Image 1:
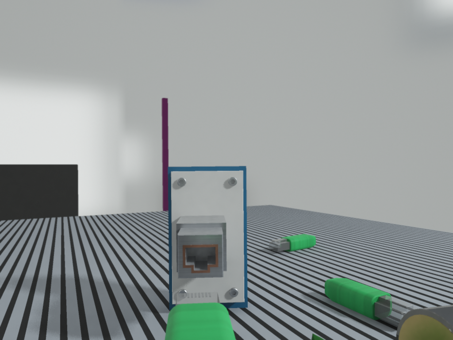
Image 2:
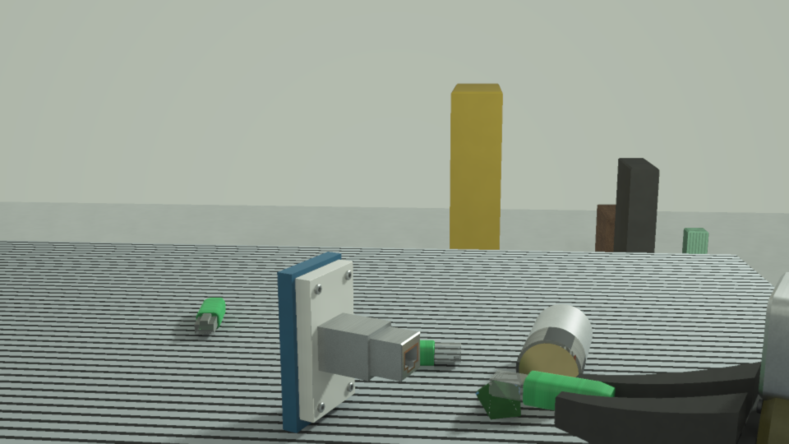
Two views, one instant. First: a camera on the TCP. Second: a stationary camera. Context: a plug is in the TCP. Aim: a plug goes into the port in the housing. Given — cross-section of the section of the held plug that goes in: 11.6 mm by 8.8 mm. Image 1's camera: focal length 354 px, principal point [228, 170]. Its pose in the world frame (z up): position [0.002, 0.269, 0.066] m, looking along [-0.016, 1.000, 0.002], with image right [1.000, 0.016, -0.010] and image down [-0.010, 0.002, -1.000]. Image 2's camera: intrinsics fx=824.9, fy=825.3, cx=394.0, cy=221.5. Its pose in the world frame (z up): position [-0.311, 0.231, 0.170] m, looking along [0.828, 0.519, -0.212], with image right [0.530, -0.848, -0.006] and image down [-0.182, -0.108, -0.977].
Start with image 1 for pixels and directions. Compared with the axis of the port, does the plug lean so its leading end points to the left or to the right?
Left
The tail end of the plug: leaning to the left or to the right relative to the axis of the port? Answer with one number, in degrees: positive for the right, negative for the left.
3.4
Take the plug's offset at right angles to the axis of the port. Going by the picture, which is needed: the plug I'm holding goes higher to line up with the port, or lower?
higher
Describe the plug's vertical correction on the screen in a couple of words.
Move it up
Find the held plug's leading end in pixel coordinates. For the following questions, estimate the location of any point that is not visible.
[197, 303]
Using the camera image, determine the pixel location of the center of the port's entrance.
[200, 256]
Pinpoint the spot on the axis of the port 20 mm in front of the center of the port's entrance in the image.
[198, 270]
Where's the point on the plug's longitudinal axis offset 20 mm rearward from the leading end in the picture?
[199, 336]
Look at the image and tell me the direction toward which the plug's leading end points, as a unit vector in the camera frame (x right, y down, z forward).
[-0.11, 0.00, 0.99]
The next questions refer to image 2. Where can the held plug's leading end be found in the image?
[493, 381]
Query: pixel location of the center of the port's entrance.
[411, 356]
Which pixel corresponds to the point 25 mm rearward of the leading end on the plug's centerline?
[551, 391]
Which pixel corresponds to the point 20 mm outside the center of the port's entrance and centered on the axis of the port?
[451, 364]
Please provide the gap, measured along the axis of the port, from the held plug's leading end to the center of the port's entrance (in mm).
39 mm
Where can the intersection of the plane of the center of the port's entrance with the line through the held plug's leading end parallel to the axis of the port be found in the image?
[411, 365]
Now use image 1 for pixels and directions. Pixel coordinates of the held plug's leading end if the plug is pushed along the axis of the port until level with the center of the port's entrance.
[200, 266]
